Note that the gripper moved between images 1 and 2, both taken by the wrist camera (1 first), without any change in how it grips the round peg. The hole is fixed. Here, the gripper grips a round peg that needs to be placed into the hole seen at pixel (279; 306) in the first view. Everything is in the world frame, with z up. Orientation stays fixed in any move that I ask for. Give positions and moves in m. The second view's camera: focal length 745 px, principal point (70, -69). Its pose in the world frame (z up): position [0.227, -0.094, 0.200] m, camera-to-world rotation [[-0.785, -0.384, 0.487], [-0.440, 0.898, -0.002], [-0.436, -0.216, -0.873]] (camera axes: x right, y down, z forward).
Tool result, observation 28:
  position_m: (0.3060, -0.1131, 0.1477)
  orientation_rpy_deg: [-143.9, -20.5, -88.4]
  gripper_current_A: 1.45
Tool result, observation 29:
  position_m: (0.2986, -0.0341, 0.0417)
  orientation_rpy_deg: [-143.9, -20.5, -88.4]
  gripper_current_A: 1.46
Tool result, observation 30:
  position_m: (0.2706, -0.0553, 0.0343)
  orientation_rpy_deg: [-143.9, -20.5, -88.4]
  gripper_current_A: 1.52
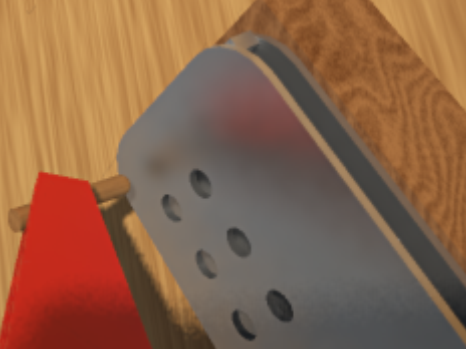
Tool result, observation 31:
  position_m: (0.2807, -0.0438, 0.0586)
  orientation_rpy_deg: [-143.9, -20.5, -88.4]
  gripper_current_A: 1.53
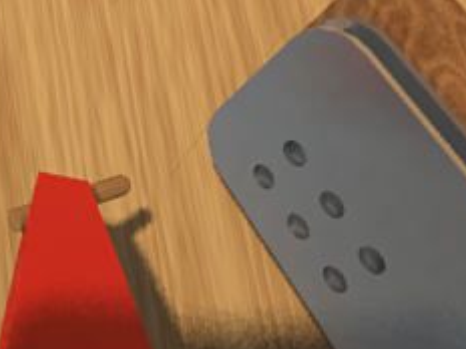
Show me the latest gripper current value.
1.53 A
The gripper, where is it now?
(0.2807, -0.0438, 0.0586)
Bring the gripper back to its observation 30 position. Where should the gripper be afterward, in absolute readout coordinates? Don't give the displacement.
(0.2706, -0.0553, 0.0343)
